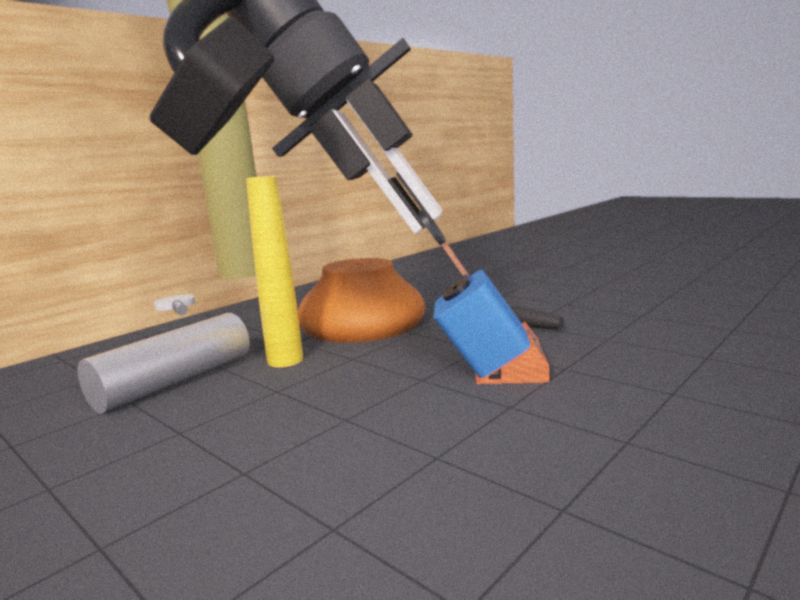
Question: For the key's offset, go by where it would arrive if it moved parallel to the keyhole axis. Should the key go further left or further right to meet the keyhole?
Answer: left

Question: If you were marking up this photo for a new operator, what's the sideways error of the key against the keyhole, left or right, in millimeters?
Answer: Right, 9.1 mm

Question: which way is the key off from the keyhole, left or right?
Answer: right
